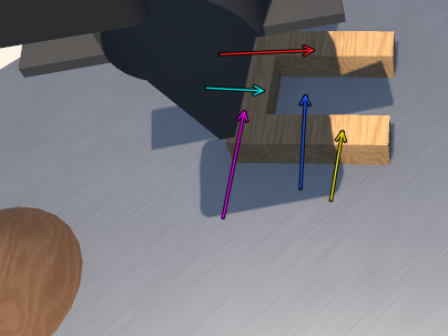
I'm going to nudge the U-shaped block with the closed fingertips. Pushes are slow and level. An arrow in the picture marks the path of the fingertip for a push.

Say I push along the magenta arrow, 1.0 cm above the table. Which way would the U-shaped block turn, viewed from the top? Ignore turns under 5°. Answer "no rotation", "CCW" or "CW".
CW
